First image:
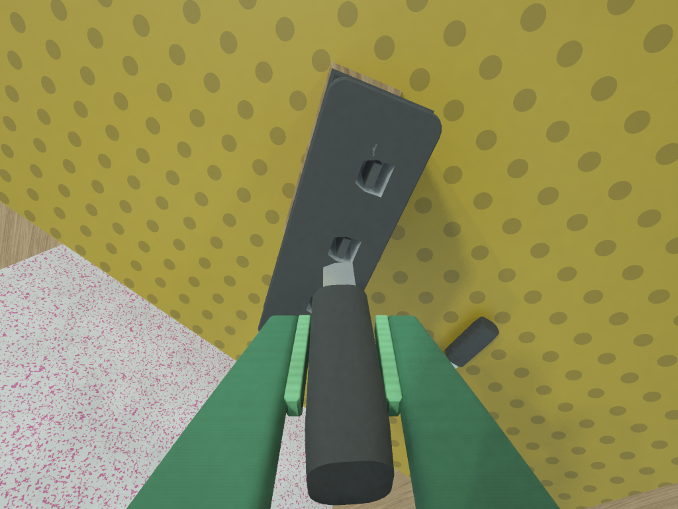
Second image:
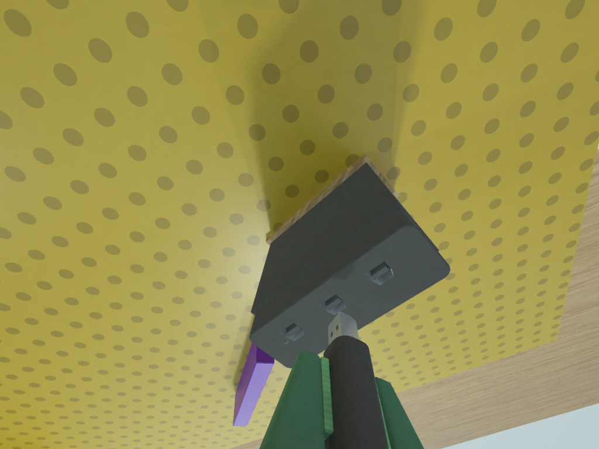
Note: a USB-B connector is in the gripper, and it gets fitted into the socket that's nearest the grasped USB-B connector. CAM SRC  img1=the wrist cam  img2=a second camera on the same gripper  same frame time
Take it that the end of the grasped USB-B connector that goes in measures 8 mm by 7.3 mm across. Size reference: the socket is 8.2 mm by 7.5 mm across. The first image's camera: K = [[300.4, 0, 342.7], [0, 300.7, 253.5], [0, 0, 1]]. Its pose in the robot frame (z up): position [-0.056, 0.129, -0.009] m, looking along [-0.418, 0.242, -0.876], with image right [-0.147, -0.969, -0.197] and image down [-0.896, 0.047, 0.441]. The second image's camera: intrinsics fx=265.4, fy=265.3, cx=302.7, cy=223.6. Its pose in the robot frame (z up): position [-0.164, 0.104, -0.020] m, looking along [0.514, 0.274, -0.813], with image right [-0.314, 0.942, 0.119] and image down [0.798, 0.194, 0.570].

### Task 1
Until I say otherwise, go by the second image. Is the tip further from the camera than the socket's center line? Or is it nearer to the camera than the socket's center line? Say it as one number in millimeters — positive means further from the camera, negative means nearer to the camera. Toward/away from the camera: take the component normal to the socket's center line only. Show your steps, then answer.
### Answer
The second image: tip at (342, 322), socket at (334, 305)
The first image: tip at (337, 275), socket at (343, 249)
Let g be the gap along the axis, d the offset away from the second image's camera, and s the offset to the right in the second image
s ≈ 2.5 mm
In the second image it looks 5.8 mm out along the axis: 0.68 g + 0.73 d - 0.01 s = 5.8
In the first image it looks 6.5 mm out along the axis: 0.51 g - 0.72 d + 0.48 s = 6.5
Solving: g = 9.4 mm, d = -0.7 mm
Answer: -0.7
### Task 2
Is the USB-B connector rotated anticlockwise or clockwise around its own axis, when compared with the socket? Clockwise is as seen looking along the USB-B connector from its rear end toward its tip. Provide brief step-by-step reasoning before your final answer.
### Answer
Across its tip, its midline runs from (333, 318) to (351, 326)
Matched to the socket, that would run from (336, 316) to (349, 328)
So it's rolled about 20° anticlockwise
Answer: Anticlockwise
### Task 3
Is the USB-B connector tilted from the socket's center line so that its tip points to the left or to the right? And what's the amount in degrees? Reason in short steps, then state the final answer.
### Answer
Tip at (342, 322)
30 mm back along its center line: (351, 413)
If it were straight, that would be at (355, 415)
The difference has a component of 2.9 px to the left
At about 4.1 px/mm, that's 2.9 / 4.1 = 0.7 mm
Its rear end leans asin(0.7 / 30) = 1° that way, so its tip points to the right
Answer: 1° right
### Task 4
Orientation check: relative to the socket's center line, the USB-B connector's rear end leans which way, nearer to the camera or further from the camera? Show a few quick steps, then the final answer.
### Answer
If it were straight, the USB-B connector would be seen about 46° from end-on
It's seen about 44° from end-on
Its rear end leans 46 - 44 = 2° nearer to the camera, so its tip points further from the camera
Answer: Nearer
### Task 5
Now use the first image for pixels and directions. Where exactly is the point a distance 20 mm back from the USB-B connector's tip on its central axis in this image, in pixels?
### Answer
(341, 334)
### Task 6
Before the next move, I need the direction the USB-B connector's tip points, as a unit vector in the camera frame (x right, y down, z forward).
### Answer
[-0.05, -0.53, 0.85]
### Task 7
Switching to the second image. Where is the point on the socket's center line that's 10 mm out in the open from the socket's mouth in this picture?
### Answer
(336, 325)
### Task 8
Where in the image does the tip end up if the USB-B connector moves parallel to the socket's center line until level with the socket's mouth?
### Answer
(340, 303)
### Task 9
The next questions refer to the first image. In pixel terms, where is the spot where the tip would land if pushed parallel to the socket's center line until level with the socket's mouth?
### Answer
(338, 256)
